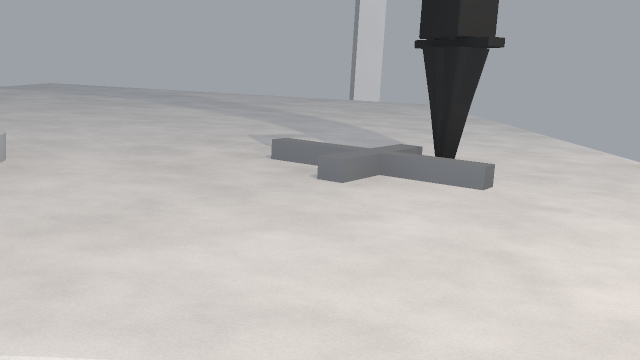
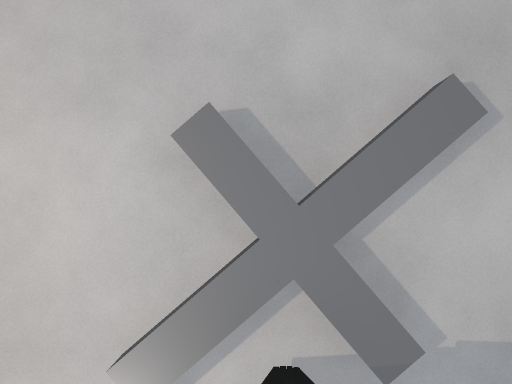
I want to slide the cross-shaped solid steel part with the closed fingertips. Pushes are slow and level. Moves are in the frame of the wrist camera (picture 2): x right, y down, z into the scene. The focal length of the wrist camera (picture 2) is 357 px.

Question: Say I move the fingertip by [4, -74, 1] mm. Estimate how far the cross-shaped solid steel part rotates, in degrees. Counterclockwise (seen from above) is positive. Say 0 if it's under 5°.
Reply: 0

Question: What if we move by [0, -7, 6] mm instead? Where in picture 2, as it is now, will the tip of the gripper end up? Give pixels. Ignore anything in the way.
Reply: [284, 352]

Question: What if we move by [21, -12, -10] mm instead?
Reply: [348, 359]

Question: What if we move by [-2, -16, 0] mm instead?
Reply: [281, 336]

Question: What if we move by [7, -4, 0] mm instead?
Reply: [305, 366]
